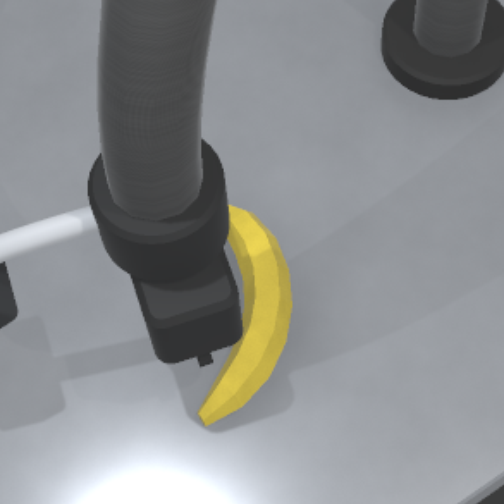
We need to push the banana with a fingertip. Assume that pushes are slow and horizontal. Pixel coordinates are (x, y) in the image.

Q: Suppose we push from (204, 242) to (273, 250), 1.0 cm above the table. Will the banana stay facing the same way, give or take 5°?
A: No.
